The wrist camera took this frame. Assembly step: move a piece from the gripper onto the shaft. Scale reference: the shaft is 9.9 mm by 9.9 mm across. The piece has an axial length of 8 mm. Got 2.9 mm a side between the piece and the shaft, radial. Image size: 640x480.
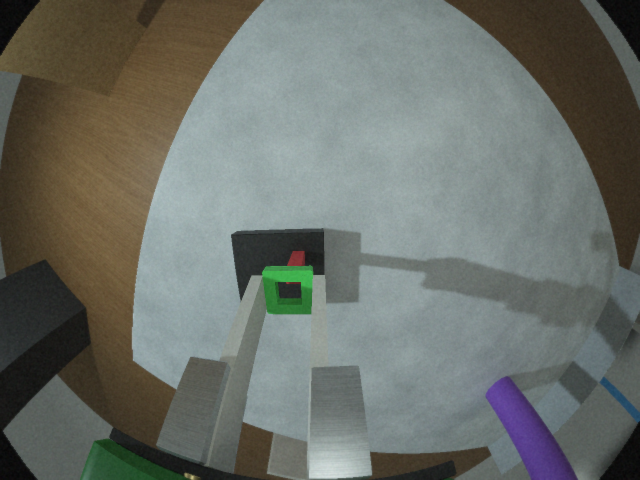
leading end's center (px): (290, 287)
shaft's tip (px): (293, 277)
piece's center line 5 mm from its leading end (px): (289, 291)
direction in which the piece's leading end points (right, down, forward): [0.01, -0.25, 0.97]
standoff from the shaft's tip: 6.6 mm
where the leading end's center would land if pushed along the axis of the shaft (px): (291, 283)
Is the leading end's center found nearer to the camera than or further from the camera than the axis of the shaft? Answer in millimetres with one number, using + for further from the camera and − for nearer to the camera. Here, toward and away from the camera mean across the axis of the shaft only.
4.8
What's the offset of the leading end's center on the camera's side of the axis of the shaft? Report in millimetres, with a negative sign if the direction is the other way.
-4.8
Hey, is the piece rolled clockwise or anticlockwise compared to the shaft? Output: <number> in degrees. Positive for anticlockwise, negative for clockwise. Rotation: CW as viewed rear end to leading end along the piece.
0.0
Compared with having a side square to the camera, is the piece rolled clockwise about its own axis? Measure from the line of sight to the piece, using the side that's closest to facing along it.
no
